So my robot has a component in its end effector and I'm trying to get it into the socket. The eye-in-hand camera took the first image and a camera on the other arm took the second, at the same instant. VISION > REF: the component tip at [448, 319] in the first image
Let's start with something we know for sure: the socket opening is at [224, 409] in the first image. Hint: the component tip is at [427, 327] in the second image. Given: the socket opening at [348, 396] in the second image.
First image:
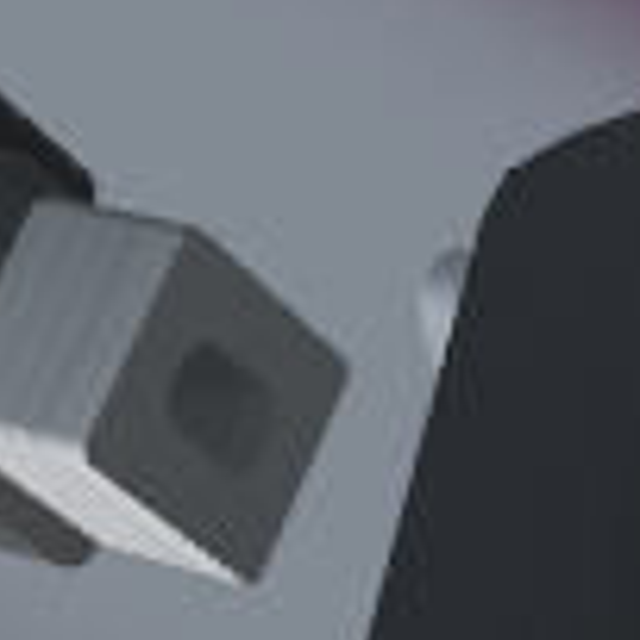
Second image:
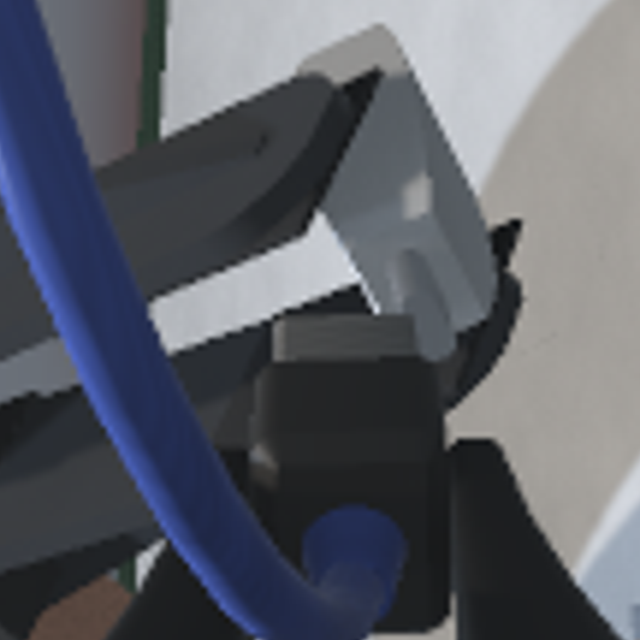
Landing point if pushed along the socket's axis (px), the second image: [432, 368]
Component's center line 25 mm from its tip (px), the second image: [396, 202]
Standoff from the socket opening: 7.9 mm
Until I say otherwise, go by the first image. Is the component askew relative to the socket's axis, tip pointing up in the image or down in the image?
Up
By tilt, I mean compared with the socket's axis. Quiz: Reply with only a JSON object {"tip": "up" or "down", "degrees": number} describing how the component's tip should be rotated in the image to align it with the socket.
{"tip": "down", "degrees": 5}
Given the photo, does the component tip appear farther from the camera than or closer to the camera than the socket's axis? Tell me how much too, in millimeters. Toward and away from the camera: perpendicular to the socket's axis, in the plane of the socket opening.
4.5 mm farther
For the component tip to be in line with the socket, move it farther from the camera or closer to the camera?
Closer
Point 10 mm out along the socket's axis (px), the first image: [400, 452]
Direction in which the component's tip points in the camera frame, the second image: [0.07, 0.34, -0.94]
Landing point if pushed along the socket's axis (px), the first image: [313, 290]
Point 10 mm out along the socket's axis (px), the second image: [346, 343]
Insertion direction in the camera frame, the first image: [-0.85, -0.09, 0.51]
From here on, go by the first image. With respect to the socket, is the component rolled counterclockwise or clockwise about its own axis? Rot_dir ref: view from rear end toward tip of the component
Clockwise
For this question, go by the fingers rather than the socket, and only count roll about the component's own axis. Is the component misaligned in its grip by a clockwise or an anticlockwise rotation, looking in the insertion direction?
Anticlockwise
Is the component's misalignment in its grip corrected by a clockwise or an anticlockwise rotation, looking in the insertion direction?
Clockwise
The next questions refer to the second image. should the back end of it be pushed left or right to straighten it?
right
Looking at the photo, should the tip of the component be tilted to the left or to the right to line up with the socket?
To the left.
